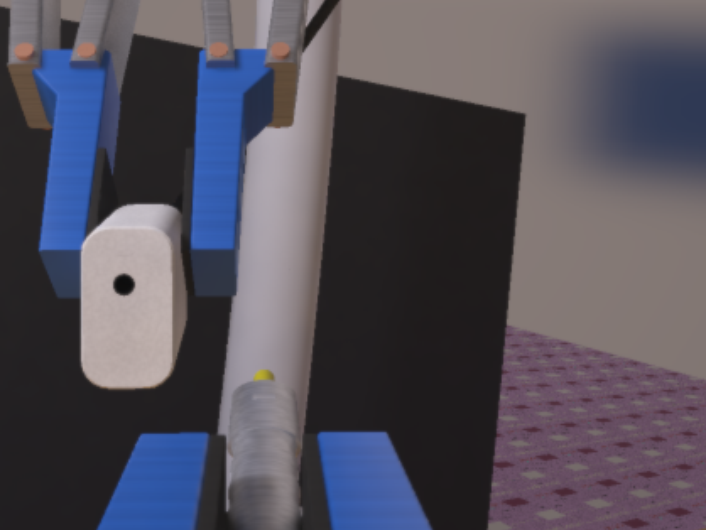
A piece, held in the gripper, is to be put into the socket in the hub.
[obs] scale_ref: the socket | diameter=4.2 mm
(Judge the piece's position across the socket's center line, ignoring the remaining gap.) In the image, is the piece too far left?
No
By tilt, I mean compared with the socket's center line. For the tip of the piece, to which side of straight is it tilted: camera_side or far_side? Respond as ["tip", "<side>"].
["tip", "camera_side"]
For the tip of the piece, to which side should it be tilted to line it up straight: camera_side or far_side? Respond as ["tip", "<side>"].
["tip", "far_side"]
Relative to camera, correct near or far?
Near
